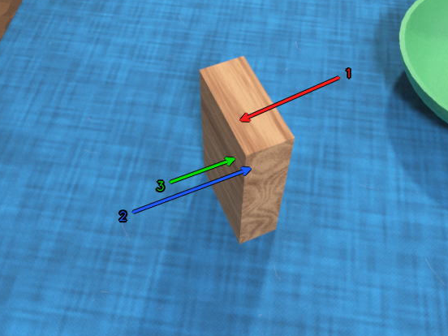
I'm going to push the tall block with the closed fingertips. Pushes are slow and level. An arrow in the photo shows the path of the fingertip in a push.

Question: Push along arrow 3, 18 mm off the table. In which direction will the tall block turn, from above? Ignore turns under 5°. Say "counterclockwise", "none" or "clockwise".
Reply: clockwise
